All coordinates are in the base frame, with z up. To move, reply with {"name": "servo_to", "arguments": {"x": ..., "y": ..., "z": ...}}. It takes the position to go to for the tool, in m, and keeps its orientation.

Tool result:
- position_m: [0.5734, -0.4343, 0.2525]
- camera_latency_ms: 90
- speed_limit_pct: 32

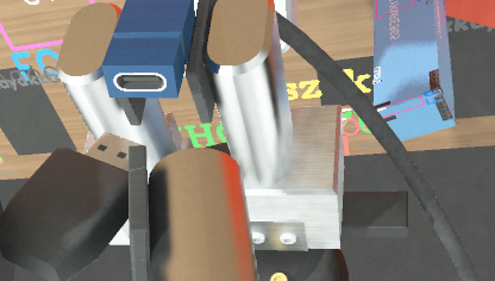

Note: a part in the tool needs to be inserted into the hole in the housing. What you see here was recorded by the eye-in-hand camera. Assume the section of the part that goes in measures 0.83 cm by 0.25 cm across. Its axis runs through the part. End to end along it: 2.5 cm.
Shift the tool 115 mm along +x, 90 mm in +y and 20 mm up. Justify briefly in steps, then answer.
Now at [0.5734, -0.4343, 0.2525]
Move by [0.1150, 0.0900, 0.0200]
x: 0.5734 + 0.1150 = 0.6884
y: -0.4343 + 0.0900 = -0.3443
z: 0.2525 + 0.0200 = 0.2725
Final answer: {"name": "servo_to", "arguments": {"x": 0.6884, "y": -0.3443, "z": 0.2725}}
